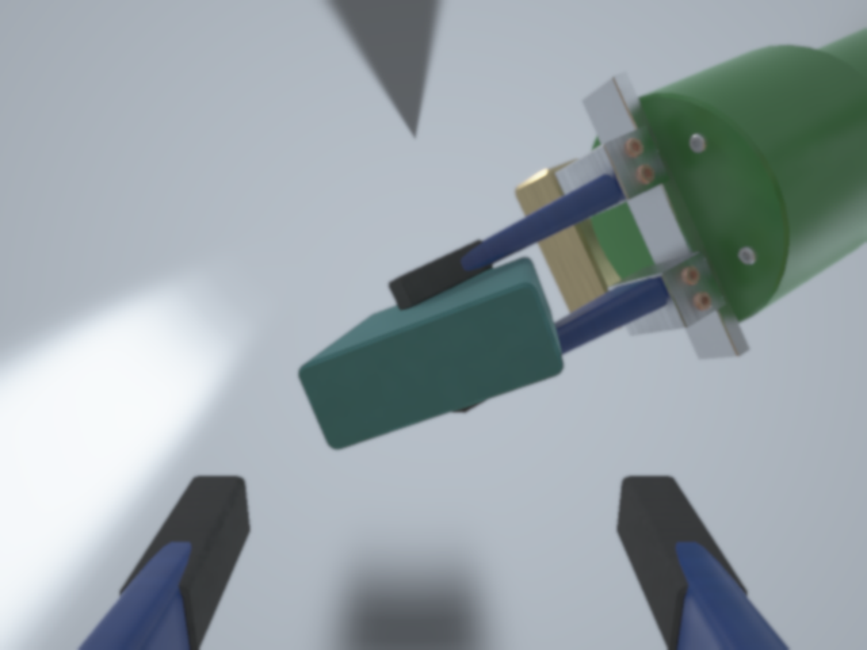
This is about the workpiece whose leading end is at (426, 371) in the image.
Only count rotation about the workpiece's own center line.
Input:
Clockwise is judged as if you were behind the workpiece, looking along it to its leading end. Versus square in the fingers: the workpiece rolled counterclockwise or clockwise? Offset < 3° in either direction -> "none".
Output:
Counterclockwise
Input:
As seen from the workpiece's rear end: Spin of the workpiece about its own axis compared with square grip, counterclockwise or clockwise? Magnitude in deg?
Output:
Counterclockwise, 4°
